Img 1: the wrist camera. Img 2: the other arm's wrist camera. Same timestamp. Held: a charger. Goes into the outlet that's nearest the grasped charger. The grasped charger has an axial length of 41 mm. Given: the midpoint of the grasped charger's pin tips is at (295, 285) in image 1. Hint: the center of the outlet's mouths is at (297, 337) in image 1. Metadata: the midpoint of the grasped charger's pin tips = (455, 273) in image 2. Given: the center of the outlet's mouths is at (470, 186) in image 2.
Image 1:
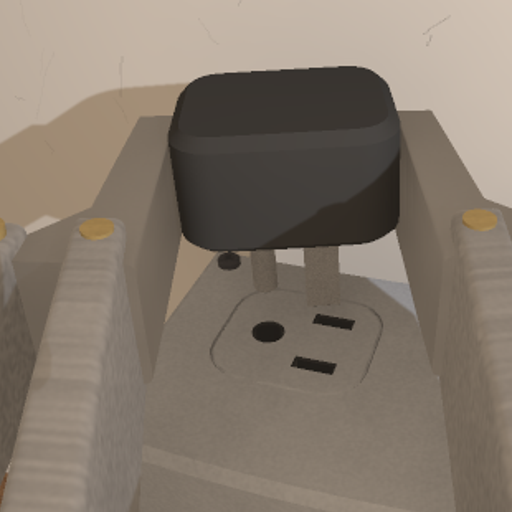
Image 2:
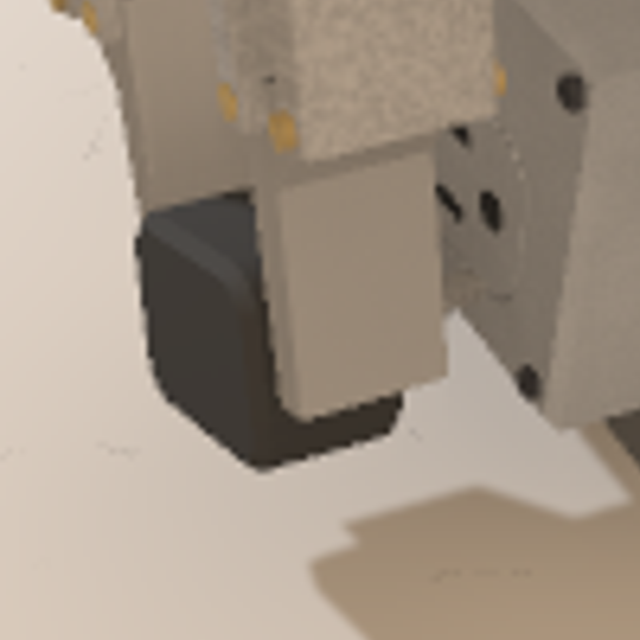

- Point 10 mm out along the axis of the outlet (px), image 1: (296, 296)
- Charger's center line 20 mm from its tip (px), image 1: (289, 200)
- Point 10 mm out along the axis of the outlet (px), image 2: (406, 203)
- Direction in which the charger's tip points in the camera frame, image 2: [0.89, -0.27, 0.37]
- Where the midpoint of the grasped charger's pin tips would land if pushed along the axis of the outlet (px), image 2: (477, 267)
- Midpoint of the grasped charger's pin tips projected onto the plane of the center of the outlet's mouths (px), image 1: (296, 298)
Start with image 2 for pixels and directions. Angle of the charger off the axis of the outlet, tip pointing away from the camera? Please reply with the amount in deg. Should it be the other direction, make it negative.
+2
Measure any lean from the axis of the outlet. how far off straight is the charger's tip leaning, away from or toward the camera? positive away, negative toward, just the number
+2°
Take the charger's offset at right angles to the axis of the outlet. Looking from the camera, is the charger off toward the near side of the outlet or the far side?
Far side
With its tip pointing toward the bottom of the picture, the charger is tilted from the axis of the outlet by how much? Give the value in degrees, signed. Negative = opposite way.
+1
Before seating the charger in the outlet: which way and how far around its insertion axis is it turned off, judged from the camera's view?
counterclockwise 20°
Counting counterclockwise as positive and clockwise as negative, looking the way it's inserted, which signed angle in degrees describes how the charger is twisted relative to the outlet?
20°
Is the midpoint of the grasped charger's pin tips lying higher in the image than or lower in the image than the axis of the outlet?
Lower
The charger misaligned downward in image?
Yes
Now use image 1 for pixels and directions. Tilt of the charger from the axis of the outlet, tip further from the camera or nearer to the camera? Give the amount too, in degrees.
1° further
